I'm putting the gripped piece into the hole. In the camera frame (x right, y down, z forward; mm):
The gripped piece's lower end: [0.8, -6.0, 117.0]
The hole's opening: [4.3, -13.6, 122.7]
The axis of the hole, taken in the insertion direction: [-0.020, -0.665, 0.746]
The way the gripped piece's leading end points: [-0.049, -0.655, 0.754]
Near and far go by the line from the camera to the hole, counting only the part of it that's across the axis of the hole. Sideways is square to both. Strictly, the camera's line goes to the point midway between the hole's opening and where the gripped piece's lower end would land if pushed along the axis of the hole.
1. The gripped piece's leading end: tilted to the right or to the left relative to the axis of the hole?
Left

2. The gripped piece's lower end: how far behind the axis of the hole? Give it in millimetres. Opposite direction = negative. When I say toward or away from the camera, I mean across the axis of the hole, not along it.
1.7

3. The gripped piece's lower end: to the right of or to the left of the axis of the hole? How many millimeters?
Left, 3.8 mm

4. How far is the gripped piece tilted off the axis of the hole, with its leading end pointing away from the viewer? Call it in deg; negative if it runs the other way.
1
